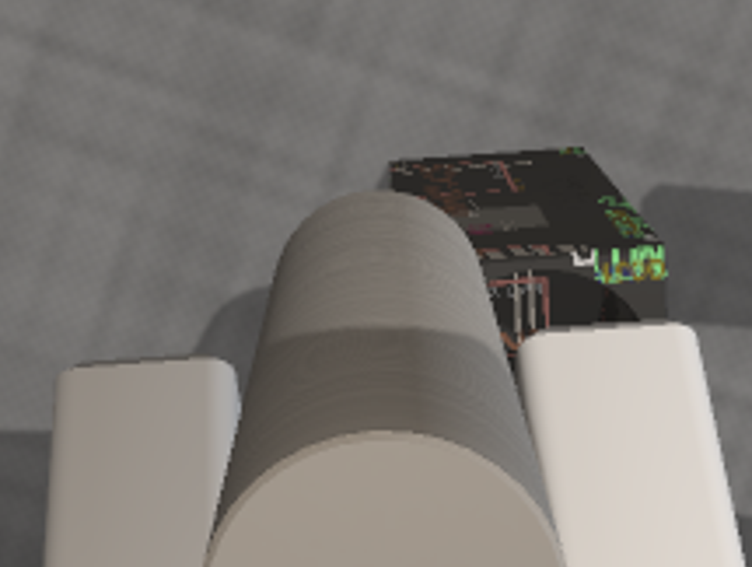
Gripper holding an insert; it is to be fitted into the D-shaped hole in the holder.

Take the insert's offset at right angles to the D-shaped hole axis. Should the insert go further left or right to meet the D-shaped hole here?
right
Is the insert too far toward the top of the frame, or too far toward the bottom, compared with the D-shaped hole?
Too far toward the top
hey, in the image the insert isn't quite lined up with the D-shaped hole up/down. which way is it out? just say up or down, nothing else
up
